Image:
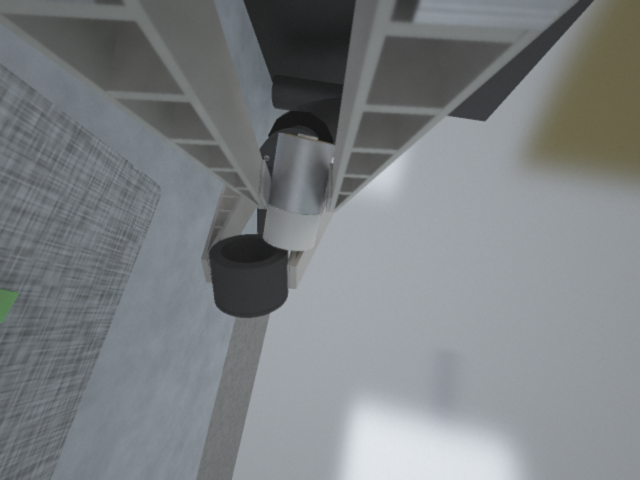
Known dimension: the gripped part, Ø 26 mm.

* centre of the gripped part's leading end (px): (288, 240)
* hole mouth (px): (249, 249)
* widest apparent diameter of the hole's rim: 57 px
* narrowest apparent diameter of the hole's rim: 25 px
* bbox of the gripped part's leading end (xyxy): [262, 231, 313, 251]
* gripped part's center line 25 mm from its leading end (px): (297, 192)
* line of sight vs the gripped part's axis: 69.8°
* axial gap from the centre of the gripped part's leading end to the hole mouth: 5 mm
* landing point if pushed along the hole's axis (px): (288, 249)

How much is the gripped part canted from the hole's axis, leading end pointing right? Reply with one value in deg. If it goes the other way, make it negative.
-9.5

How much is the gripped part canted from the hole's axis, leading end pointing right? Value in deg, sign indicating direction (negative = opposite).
-9.5

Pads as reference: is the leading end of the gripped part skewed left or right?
left

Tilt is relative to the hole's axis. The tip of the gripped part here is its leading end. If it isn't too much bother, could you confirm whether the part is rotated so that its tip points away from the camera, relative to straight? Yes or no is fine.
No

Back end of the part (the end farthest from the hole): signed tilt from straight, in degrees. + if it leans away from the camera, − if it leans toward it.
4.1°
